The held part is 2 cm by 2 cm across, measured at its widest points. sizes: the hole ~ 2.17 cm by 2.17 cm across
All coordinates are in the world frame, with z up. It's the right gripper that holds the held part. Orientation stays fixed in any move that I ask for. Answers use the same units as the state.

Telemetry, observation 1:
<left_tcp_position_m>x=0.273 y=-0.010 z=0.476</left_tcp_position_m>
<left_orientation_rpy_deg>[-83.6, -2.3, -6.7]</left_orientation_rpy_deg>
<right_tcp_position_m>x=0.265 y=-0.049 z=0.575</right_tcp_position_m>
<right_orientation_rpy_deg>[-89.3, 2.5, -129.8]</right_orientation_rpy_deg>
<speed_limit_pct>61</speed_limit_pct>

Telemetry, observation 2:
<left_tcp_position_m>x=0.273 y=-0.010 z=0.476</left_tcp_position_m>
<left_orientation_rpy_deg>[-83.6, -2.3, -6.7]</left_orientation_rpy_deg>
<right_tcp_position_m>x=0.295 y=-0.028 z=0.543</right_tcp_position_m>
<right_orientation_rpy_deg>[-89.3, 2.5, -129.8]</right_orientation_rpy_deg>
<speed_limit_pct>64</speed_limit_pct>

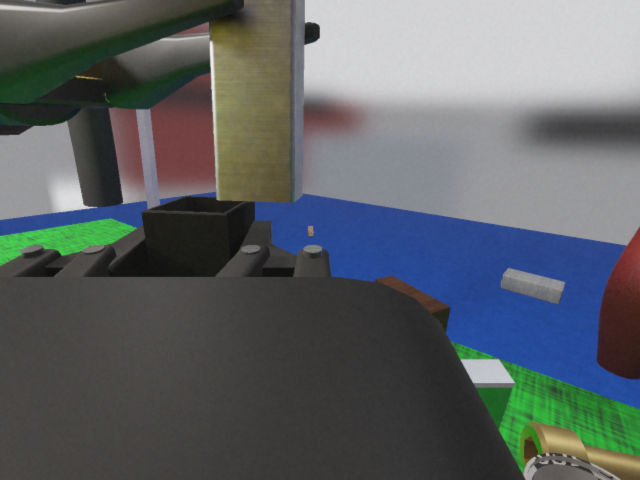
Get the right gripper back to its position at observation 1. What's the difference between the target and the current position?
x=-0.030 y=-0.021 z=0.032
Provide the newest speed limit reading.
64%
